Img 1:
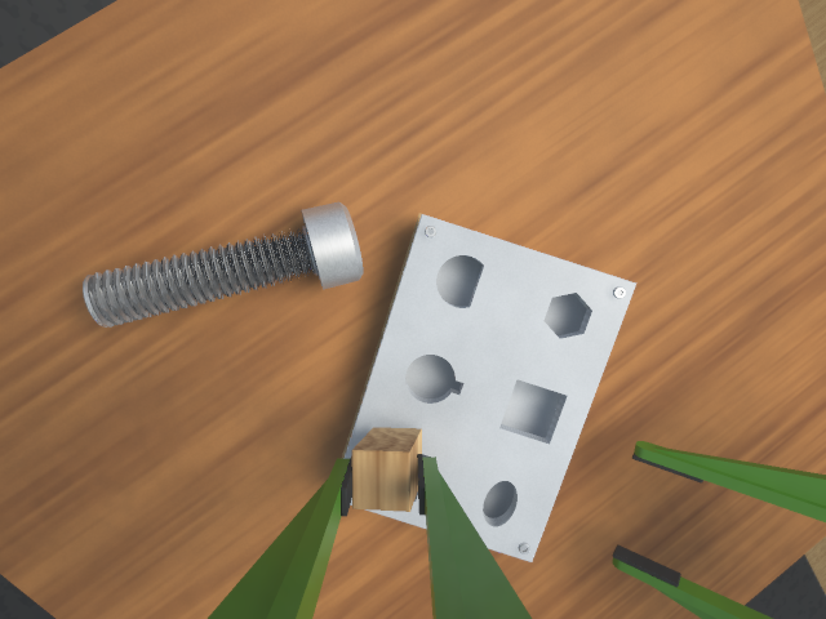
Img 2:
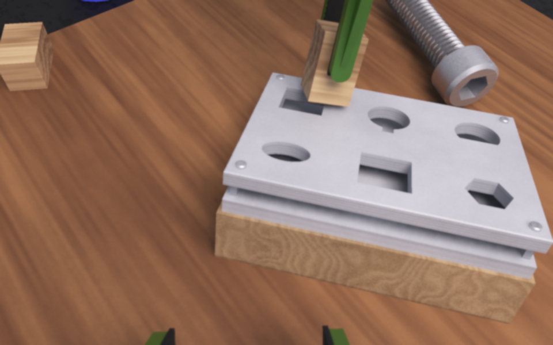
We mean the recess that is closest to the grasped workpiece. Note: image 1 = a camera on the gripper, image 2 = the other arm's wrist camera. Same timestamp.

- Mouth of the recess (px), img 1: (399, 472)
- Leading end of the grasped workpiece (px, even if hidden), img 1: (397, 452)
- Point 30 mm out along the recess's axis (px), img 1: (395, 510)
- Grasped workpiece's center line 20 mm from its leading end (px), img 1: (388, 468)
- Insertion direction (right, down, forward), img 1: [0.02, -0.11, 0.99]
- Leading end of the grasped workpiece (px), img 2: (323, 96)
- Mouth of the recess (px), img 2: (303, 101)
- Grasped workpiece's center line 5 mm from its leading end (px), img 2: (326, 86)
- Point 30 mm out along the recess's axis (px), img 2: (312, 42)
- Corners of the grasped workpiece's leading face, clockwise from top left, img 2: (301, 85), (337, 91), (347, 106), (308, 101)
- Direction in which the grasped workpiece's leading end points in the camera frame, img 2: [-0.20, 0.84, 0.50]
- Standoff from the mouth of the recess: 2.8 mm
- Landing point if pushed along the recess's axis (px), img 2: (322, 101)
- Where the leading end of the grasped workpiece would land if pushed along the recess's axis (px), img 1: (398, 449)
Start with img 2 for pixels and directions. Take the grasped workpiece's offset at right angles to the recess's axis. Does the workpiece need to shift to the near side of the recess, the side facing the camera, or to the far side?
near
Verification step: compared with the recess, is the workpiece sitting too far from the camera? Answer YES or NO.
YES
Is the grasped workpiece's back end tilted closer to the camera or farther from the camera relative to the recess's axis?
Farther
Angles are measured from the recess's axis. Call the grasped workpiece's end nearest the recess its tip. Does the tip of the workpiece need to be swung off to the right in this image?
Yes.
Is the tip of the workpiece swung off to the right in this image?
No.
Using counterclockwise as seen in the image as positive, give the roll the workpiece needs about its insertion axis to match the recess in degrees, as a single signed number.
-19
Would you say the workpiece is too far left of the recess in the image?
No
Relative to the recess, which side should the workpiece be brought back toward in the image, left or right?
Left
